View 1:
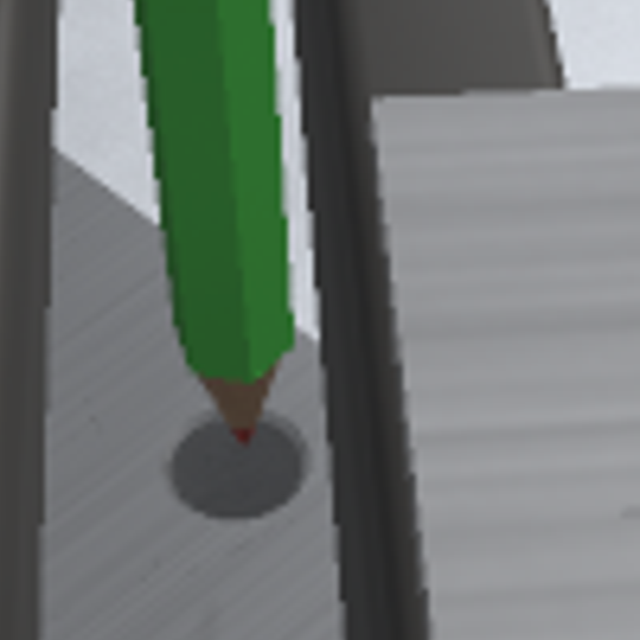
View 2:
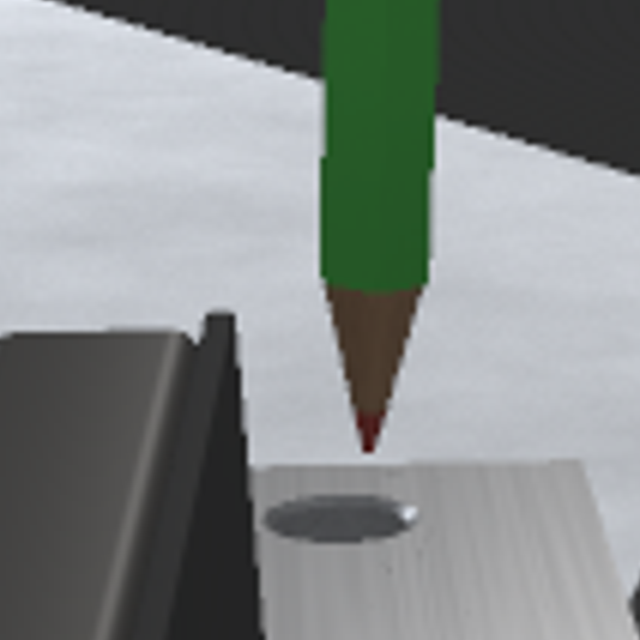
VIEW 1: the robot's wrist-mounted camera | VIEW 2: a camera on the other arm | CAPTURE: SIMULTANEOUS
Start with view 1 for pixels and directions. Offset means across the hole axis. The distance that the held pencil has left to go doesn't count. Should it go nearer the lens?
No
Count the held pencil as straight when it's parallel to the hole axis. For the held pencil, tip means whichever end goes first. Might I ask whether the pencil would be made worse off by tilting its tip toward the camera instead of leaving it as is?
No
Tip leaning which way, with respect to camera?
Away from the camera.
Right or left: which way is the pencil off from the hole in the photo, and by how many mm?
Right, 1 mm
